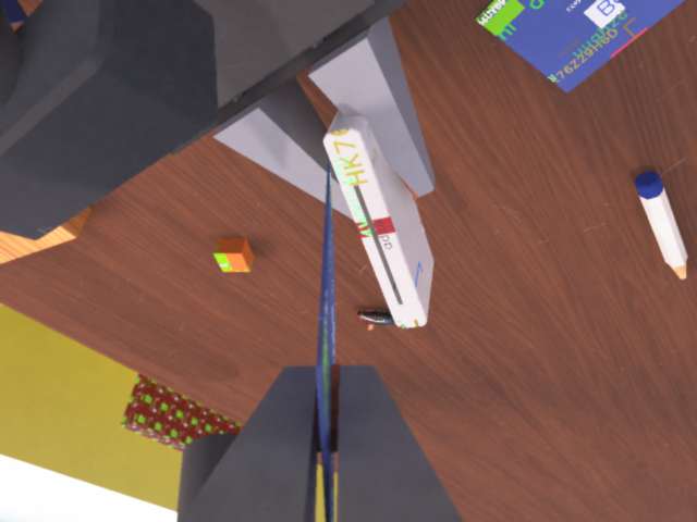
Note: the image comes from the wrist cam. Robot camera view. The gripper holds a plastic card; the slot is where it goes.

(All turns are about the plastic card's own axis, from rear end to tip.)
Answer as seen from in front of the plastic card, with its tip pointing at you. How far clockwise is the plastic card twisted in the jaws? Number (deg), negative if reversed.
0.0
